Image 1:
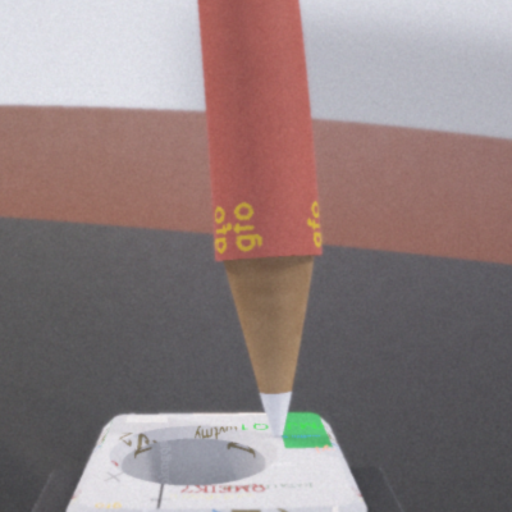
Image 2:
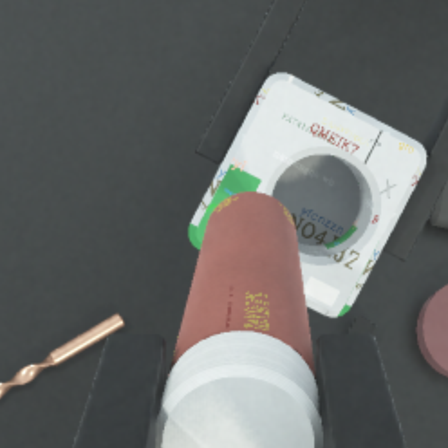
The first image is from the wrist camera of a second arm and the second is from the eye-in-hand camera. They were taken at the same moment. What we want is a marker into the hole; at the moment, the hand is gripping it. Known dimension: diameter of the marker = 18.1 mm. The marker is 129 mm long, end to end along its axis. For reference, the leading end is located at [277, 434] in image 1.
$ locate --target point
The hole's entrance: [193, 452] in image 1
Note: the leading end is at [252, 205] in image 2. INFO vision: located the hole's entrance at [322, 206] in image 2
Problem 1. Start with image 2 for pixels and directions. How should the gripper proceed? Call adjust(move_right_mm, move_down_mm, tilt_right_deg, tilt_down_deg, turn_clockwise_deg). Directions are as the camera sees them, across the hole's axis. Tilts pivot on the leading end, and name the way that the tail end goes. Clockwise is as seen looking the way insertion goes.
adjust(16.1, 0.2, 1, -7, 0)
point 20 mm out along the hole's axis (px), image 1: [191, 332]
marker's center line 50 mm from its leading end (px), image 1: [260, 143]
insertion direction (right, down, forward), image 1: [0.03, 0.99, 0.14]
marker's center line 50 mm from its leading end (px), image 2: [249, 260]
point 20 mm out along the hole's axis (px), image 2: [329, 212]
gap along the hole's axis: 0.3 mm
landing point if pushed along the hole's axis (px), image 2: [252, 205]
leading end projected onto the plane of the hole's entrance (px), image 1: [277, 436]
